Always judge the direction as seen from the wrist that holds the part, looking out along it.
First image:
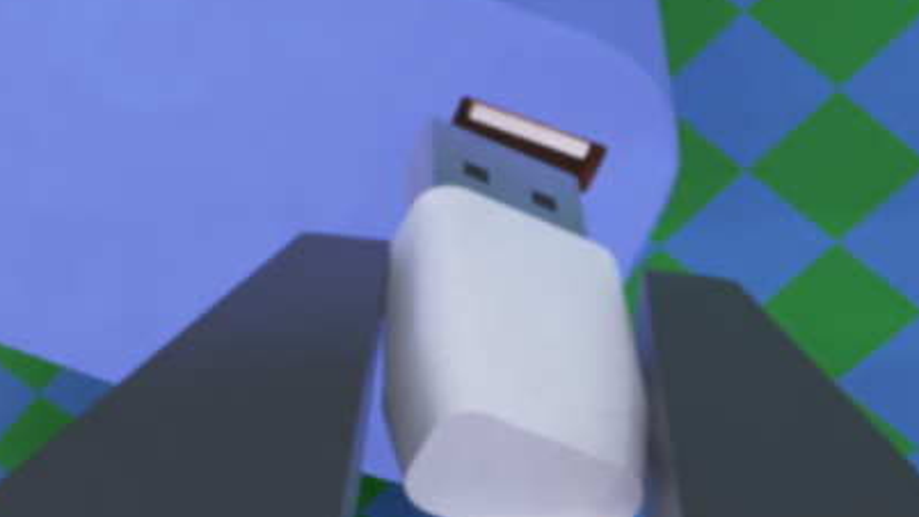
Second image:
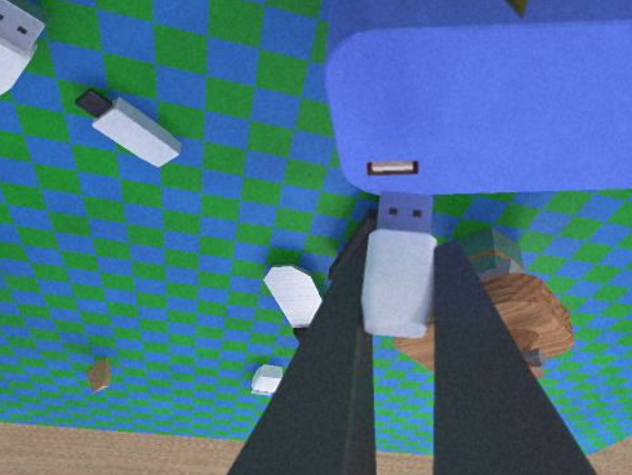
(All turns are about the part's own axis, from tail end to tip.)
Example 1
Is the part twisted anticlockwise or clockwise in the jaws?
Clockwise
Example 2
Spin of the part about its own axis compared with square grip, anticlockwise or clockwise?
Clockwise
